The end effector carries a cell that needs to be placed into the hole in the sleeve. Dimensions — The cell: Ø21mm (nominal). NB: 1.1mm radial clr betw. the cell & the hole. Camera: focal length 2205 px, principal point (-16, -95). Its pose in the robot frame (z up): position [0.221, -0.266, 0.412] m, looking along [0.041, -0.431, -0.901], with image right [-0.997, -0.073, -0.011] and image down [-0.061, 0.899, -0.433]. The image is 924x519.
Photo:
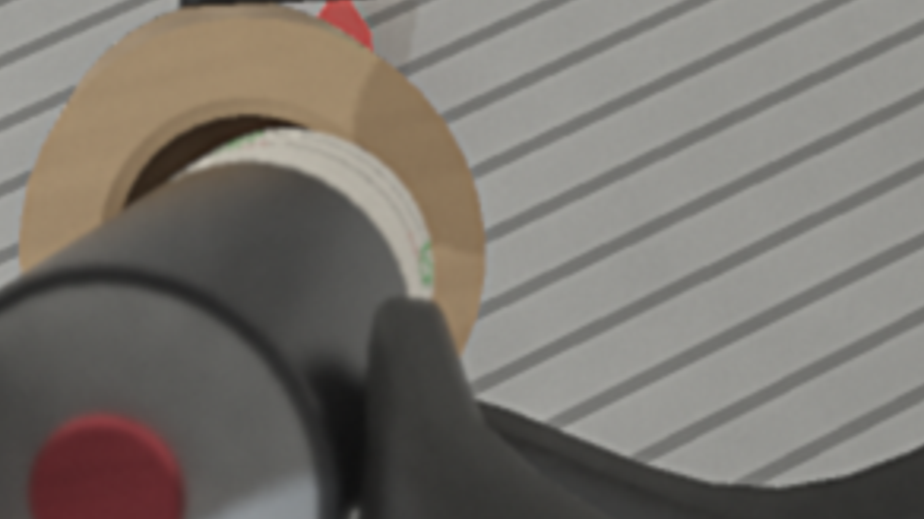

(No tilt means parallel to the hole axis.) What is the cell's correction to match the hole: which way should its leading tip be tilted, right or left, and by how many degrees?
Left, 10 degrees
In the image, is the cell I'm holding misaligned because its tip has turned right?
Yes
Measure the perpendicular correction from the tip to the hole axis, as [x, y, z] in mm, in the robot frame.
[2.5, 2.0, -1.1]
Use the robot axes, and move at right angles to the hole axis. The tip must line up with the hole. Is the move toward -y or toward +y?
+y
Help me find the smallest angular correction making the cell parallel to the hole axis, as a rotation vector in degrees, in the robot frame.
[0, -9, 4]
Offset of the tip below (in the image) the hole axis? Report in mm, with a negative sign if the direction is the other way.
-2.1
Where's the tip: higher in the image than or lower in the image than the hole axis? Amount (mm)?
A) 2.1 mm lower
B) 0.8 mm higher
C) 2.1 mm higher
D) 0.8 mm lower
C
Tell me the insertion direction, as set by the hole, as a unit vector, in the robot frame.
[-0.05, -0.43, -0.90]
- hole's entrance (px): (250, 249)
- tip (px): (294, 266)
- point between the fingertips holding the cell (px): (147, 410)
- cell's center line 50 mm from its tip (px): (183, 402)
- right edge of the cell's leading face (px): (433, 272)
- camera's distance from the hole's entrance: 19.5 cm
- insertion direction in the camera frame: [0.09, 0.00, 1.00]
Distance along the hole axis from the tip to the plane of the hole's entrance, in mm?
Unclear from nearly end-on: roughly 15 to 36 mm. A side view would help.
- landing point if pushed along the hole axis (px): (280, 225)
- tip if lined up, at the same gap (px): (260, 293)
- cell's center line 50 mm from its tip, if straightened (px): (343, 414)
